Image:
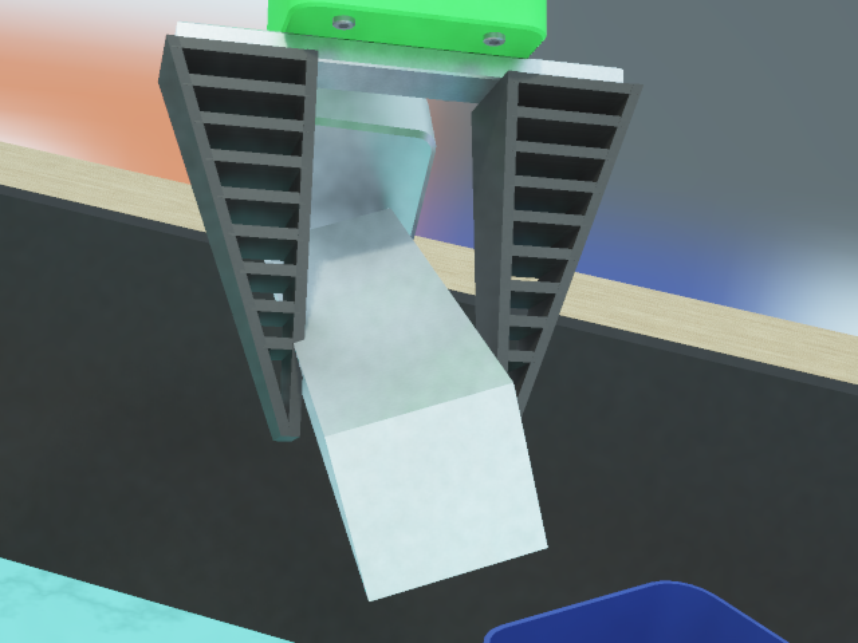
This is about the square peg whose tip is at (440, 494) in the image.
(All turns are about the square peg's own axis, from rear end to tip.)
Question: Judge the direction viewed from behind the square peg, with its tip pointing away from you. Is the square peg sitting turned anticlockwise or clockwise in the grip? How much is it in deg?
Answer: clockwise, 20°
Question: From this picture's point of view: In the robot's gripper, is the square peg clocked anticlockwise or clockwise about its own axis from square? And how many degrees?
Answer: anticlockwise, 20°
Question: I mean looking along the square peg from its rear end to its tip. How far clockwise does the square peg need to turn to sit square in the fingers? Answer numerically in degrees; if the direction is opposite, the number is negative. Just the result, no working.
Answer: -20
